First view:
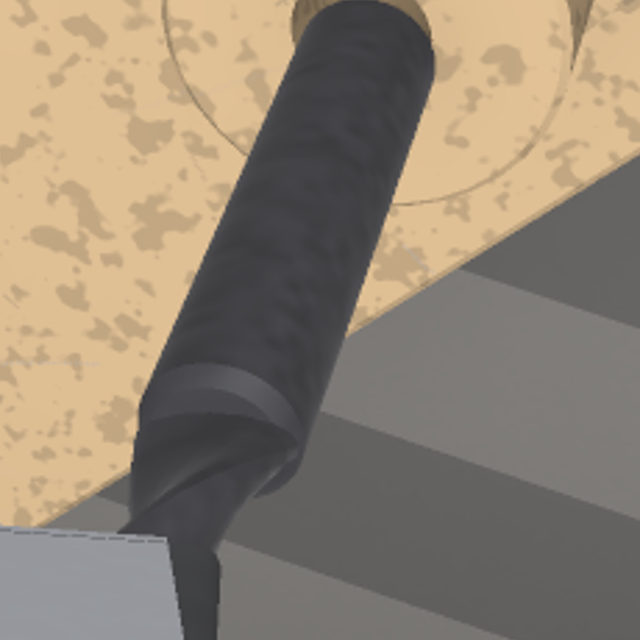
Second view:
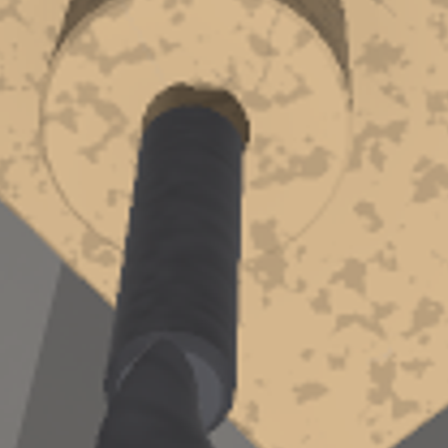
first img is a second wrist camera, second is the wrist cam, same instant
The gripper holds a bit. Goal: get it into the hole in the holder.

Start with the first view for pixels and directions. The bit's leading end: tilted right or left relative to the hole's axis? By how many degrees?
1.3 degrees left

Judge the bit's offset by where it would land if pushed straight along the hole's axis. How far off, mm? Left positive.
-1 mm

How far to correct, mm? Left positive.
1 mm

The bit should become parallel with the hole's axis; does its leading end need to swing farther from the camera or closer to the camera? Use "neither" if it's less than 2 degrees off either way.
neither

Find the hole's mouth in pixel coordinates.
[360, 34]

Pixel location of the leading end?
[369, 53]

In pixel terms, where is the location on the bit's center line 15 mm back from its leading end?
[291, 251]

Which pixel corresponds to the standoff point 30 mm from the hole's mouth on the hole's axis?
[158, 482]

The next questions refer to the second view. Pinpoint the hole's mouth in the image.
[195, 131]

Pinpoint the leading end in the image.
[191, 149]

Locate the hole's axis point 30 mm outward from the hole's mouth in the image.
[164, 393]

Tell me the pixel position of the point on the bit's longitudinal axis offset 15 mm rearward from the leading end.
[180, 272]

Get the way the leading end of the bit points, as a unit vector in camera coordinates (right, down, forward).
[-0.01, -0.42, 0.91]

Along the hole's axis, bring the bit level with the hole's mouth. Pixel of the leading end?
[192, 141]

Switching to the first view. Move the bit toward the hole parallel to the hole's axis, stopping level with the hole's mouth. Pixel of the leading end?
[375, 39]
